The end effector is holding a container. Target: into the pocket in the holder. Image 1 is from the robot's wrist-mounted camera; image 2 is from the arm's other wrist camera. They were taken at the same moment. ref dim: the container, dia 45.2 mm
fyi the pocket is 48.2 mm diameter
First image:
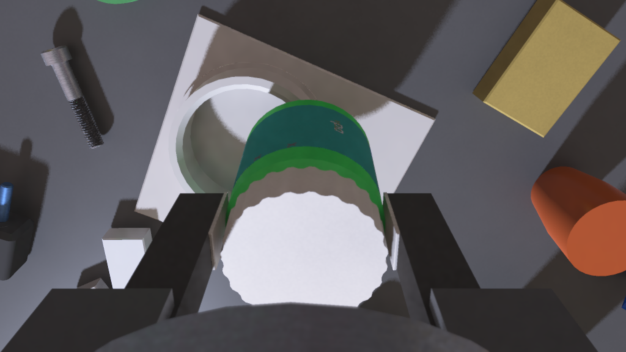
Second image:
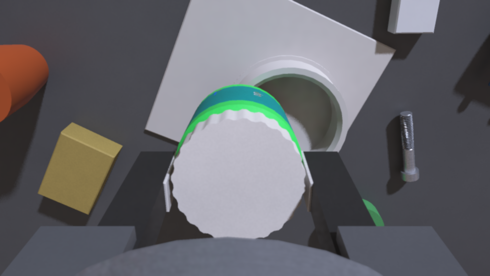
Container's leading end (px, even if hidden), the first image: (307, 156)
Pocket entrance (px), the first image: (246, 154)
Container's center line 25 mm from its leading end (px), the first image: (306, 193)
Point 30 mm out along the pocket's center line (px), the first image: (234, 189)
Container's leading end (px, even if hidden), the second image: (239, 131)
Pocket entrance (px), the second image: (287, 127)
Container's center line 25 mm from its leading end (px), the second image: (239, 149)
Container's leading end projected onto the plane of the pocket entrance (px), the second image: (239, 128)
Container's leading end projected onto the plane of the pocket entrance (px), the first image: (307, 152)
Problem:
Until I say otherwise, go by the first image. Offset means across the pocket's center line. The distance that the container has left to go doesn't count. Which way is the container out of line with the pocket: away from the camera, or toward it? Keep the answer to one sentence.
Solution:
It is out of line toward the camera.
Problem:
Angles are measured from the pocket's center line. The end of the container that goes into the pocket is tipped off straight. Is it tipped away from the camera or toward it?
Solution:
toward
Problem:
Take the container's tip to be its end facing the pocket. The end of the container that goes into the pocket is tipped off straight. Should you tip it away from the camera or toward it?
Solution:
away
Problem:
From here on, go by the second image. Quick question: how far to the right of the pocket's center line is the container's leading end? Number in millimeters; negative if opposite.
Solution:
-22.5
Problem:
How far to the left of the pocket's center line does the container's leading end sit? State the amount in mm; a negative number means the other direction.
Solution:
22.5
